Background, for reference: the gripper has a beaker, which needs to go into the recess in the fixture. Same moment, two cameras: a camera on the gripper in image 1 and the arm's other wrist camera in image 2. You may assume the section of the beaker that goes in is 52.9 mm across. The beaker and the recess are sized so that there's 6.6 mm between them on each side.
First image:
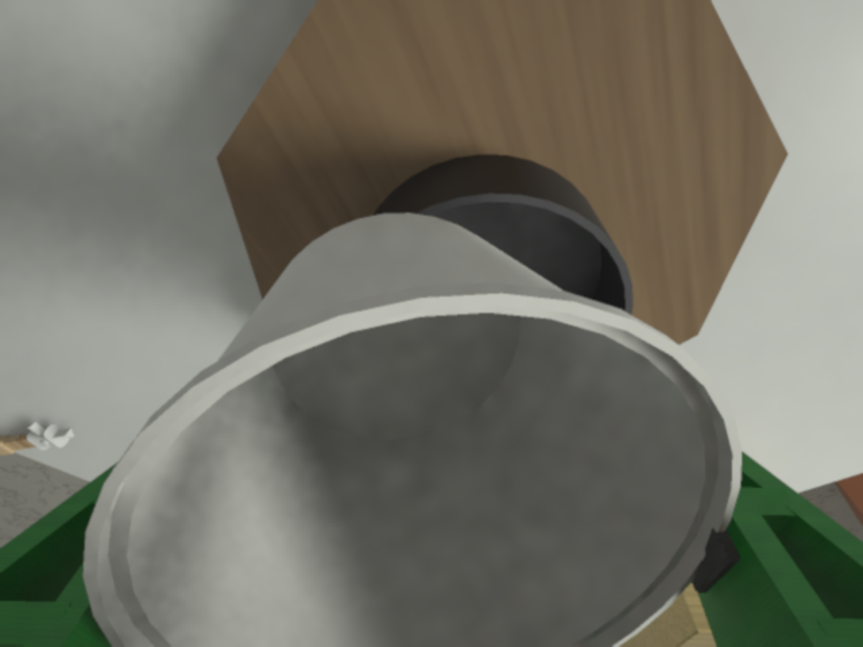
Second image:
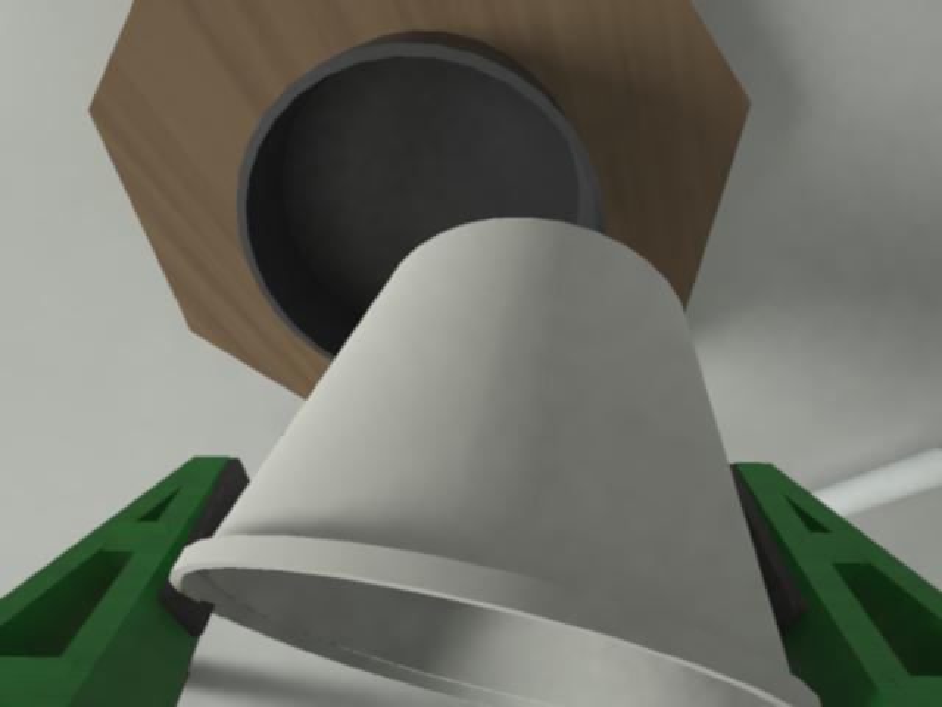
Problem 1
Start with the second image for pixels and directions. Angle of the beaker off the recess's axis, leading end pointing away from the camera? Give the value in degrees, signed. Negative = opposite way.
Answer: -12

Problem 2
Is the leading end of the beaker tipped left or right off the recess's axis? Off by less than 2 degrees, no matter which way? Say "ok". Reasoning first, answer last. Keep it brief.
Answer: Leading end at (526, 347)
30 mm back along its center line: (498, 506)
If it were straight, that would be at (542, 488)
The difference has a component of 40.1 px left
At about 7.47 px/mm, that's 40.1 / 7.47 = 5.4 mm
Its rear end leans asin(5.4 / 30) = 10° that way, so its leading end points right
Answer: Right

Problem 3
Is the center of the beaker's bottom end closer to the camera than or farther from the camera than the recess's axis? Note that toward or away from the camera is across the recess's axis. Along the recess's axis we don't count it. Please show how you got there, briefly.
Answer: The second image: leading end at (526, 347), recess at (422, 257)
The first image: leading end at (399, 342), recess at (485, 329)
Let g be the gap along the axis, d the offset away from the second image's camera, and s the offset to the right in the second image
s ≈ 19.8 mm
In the second image it looks 11.0 mm out along the axis: 0.46 g + 0.86 d - 0.2 s = 11.0
In the first image it looks 0.6 mm out along the axis: 0.65 g - 0.75 d - 0.15 s = 0.6
Solving: g = 15.8 mm, d = 8.9 mm
Answer: Farther
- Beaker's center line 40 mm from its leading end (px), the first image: (431, 502)
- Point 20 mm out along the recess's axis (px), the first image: (492, 390)
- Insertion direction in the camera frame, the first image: [0.02, -0.64, 0.77]
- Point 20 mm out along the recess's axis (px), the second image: (410, 314)
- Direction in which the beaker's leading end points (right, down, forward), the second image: [0.20, -0.74, 0.64]
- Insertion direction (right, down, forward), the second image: [0.02, -0.62, 0.79]
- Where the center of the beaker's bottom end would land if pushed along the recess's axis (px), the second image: (520, 300)
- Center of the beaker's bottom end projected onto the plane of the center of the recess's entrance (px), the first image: (404, 296)

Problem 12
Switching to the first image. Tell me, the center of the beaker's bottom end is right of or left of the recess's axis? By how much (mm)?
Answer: Left, 19.3 mm

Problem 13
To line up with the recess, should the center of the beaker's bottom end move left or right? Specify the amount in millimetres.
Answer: Right, 19.3 mm
